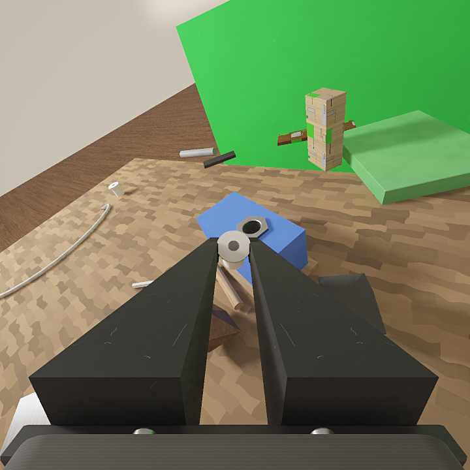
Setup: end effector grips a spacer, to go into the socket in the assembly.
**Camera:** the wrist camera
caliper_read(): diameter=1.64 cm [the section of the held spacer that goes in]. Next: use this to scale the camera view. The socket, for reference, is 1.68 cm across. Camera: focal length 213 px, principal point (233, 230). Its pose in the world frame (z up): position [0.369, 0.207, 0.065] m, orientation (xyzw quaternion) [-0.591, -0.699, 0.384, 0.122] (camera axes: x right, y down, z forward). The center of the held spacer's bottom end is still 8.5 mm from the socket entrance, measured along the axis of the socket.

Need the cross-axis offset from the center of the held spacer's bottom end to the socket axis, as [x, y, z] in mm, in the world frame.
[-41.7, 2.3, 0.0]
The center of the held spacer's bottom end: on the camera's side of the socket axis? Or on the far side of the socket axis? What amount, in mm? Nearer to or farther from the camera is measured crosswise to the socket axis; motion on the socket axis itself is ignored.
camera's side, 34.9 mm
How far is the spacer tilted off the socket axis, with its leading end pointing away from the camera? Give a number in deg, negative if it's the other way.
21.1
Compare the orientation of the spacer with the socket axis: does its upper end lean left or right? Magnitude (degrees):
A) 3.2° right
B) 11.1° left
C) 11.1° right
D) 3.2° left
C
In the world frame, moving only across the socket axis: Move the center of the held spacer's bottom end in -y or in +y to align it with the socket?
+y
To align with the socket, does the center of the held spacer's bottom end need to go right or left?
right
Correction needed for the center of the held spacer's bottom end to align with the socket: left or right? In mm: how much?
right, 23.1 mm
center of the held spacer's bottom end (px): (233, 259)
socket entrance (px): (251, 226)
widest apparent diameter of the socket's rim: 19 px
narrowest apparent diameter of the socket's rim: 13 px
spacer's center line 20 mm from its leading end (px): (233, 248)
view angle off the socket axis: 46.8°
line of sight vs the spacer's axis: 20.4°
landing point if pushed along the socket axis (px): (236, 265)
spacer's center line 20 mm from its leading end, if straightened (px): (225, 241)
